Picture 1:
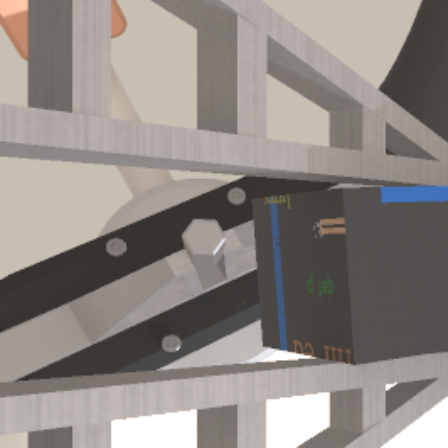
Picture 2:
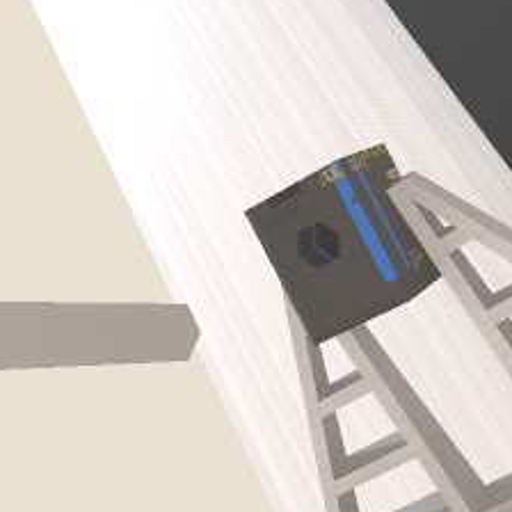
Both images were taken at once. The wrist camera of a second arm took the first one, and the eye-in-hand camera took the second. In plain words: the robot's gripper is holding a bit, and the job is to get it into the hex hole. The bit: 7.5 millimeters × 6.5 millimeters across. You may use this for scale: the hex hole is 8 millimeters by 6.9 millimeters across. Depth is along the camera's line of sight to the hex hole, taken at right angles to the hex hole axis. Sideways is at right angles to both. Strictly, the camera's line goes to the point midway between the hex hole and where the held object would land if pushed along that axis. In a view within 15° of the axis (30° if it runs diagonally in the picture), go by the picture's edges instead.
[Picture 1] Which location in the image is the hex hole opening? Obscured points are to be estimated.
(362, 262)

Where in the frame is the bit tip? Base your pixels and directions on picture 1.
(204, 236)

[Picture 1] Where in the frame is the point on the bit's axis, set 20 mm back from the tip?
(204, 245)

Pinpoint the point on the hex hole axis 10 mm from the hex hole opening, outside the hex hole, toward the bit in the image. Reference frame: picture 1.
(331, 261)

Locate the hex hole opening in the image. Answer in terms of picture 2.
(318, 245)

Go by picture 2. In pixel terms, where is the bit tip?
(177, 332)

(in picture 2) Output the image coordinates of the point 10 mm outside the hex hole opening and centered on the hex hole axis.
(296, 256)

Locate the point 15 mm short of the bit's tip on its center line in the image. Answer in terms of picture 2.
(89, 334)

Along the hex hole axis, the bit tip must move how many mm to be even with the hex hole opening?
61.5 mm

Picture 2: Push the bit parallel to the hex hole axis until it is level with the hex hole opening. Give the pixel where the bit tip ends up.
(345, 240)

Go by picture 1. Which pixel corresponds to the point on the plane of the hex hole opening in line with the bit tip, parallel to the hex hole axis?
(351, 230)

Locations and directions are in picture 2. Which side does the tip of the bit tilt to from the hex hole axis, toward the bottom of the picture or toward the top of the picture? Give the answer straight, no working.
down

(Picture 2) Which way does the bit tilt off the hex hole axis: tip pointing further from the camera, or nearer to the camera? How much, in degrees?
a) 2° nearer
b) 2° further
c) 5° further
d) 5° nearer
d

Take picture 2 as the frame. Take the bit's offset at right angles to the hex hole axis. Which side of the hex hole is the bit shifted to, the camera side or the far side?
The camera side, 4.4 mm.

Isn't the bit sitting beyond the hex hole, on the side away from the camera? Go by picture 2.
No

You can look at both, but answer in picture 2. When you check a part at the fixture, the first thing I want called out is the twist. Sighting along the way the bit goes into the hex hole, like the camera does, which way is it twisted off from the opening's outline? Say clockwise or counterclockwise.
clockwise

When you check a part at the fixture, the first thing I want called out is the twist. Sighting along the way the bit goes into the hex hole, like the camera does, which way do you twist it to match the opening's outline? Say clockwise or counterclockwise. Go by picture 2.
counterclockwise

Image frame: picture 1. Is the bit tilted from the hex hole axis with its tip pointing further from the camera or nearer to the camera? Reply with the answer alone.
nearer

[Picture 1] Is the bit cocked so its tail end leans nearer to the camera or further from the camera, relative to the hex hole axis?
further

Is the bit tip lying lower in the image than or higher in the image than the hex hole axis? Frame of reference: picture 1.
higher

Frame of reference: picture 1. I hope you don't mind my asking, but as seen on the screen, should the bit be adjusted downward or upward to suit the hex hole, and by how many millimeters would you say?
Downward, 4.4 mm
